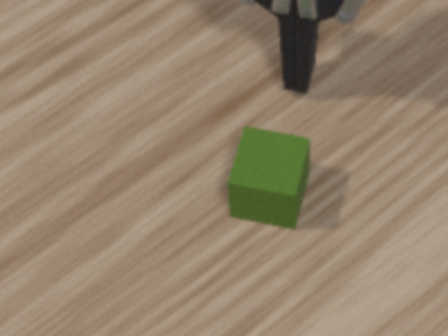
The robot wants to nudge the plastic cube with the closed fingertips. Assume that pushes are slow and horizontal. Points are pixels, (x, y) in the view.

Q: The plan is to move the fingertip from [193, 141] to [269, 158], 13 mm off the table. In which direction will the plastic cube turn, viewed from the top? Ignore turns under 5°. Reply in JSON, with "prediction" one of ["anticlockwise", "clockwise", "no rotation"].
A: {"prediction": "clockwise"}

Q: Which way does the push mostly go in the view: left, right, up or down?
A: right
